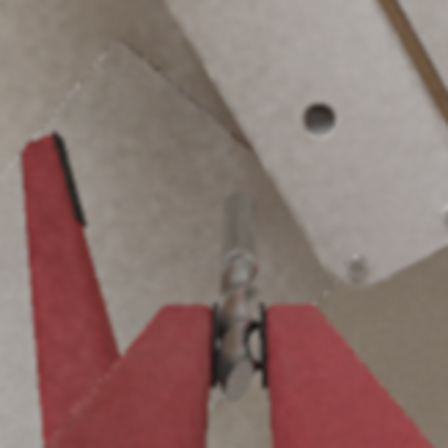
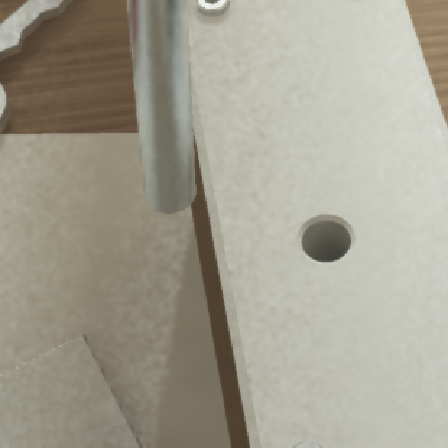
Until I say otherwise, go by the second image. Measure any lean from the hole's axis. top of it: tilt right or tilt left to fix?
left
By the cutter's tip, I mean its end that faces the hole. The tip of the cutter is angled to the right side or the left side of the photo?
It is angled to the left side.
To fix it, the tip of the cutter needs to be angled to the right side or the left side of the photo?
It needs to be angled to the right side.
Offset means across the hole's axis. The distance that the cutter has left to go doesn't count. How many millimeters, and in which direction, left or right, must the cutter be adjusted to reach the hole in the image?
16 mm, right
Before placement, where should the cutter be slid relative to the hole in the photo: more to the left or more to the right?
It should be slid more to the right.
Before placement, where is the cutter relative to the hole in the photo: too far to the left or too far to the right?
It's too far to the left.
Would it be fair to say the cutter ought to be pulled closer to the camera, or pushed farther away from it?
pushed
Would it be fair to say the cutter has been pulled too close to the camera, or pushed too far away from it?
pulled
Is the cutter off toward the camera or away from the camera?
toward the camera
